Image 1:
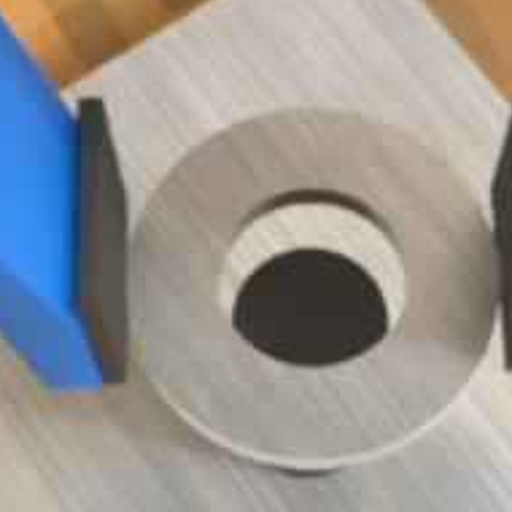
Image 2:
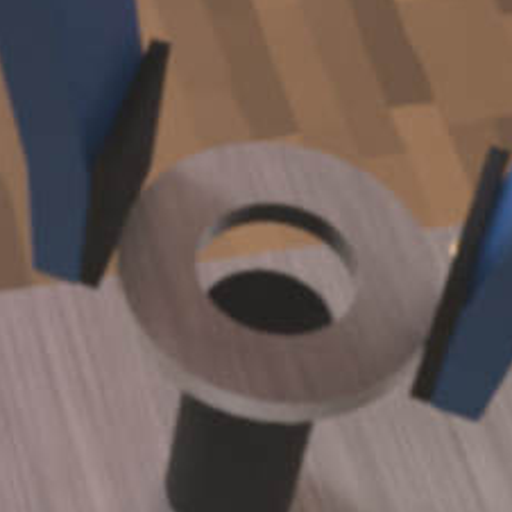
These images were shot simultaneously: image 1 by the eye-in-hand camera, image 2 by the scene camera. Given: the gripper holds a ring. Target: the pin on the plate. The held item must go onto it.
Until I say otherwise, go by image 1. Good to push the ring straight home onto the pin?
Yes. It's lined up and straight, so guide it straight on.
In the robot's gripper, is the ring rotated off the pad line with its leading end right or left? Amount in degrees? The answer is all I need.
0°
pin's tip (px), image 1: (310,320)
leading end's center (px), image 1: (312,290)
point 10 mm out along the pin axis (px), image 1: (311,288)
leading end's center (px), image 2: (273,288)
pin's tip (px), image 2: (266,325)
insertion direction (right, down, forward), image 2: [-0.02, 0.66, 0.75]
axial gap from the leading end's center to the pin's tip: 8.4 mm
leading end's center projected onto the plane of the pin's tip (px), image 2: (263,328)
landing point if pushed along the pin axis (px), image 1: (311,316)
